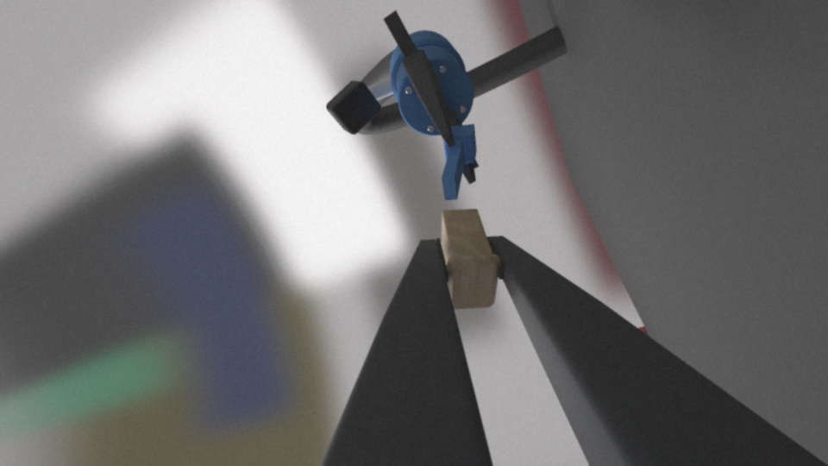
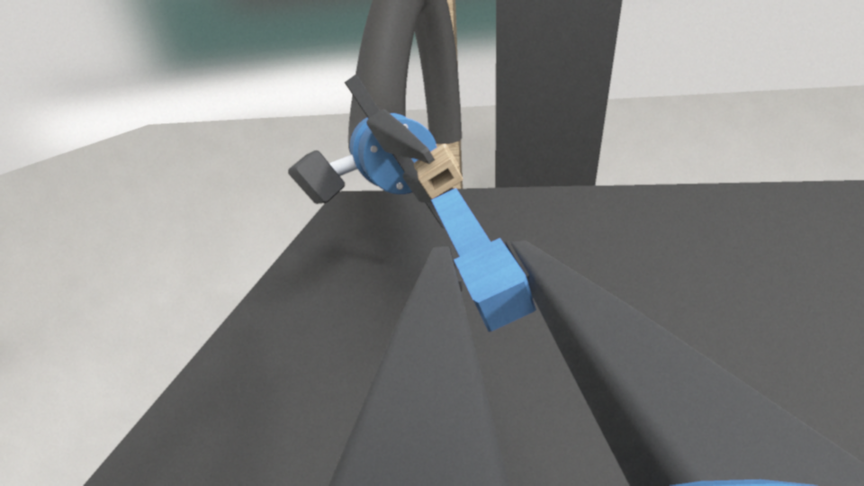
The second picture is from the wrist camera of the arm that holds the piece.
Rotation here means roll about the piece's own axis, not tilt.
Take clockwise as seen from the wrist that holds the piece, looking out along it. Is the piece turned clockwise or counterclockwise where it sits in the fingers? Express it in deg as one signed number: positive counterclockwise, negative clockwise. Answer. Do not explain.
19.1

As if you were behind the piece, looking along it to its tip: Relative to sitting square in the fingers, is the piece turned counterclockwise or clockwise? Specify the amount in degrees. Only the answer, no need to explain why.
19.1° counterclockwise

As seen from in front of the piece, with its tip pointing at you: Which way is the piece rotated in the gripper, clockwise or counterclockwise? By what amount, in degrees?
19.1° clockwise

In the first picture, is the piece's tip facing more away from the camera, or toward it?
toward
